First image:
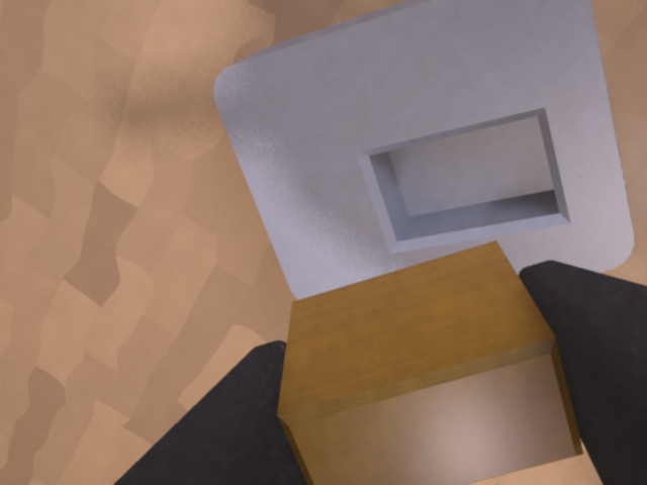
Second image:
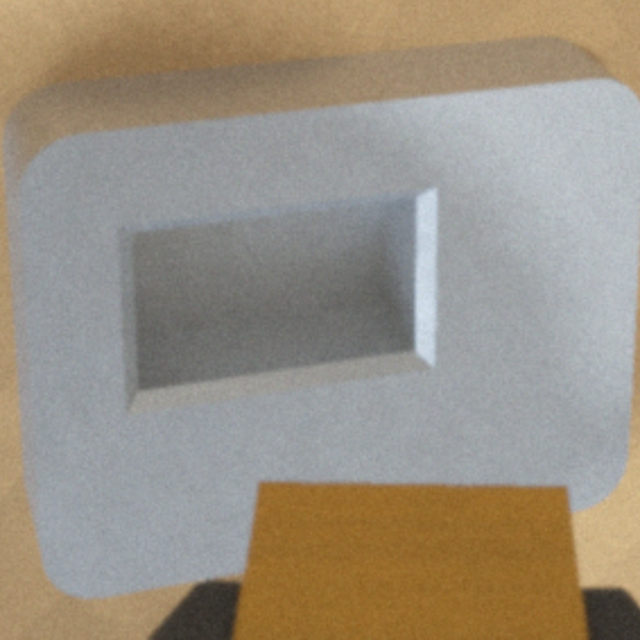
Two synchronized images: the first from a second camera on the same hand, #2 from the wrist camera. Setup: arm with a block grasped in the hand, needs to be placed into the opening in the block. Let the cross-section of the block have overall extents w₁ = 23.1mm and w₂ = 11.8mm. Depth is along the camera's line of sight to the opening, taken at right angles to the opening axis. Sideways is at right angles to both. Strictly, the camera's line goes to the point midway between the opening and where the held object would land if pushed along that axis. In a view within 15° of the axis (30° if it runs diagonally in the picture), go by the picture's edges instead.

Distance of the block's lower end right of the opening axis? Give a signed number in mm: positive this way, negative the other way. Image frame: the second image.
-0.6

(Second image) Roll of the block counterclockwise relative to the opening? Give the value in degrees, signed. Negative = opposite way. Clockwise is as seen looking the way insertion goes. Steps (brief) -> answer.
Across its leading end, its midline runs from [271, 542] to [553, 547]
Matched to the opening, that would run from [271, 543] to [553, 546]
So it's rolled about 0°
Answer: 0

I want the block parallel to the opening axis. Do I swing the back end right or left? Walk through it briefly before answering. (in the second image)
Leading end at [412, 544]
10 mm back along its center line: [411, 628]
If it were straight, that would be at [455, 622]
The difference has a component of 41.6 px left
At about 14.25 px/mm, that's 41.6 / 14.25 = 2.9 mm
Its back end leans asin(2.9 / 10) = 17° that way, so its leading end points right
Answer: right

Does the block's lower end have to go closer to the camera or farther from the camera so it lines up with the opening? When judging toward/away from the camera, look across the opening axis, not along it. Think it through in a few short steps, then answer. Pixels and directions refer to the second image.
The second image: leading end at [412, 544], opening at [282, 300]
The first image: leading end at [406, 314], opening at [460, 187]
Let g be the gap along the axis, d the offset away from the second image's camera, and s the offset to the right in the second image
s ≈ -0.6 mm
In the second image it looks 20.9 mm out along the axis: 0.5 g + 0.87 d = 20.9
In the first image it looks 15.3 mm out along the axis: 0.41 g - 0.48 d + 0.78 s = 15.3
Solving: g = 39.8 mm, d = 1.1 mm
Answer: closer
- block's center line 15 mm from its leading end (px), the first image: [422, 390]
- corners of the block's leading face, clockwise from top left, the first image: [301, 302], [489, 246], [510, 325], [330, 376]
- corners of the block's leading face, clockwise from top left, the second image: [270, 484], [556, 488], [551, 604], [271, 599]
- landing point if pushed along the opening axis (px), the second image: [282, 312]
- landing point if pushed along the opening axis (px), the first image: [458, 180]

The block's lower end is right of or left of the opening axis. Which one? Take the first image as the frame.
left

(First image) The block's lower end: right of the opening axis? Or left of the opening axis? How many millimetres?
0.6 mm left
